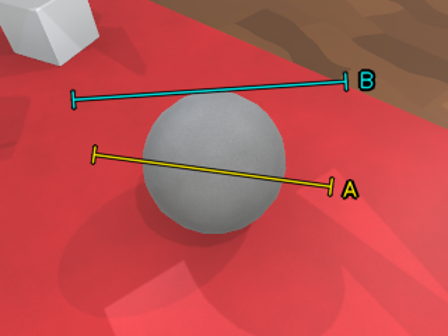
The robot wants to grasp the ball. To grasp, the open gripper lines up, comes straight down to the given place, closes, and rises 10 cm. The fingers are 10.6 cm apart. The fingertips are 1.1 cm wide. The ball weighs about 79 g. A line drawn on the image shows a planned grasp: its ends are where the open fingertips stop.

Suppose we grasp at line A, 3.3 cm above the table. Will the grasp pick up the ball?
Yes.
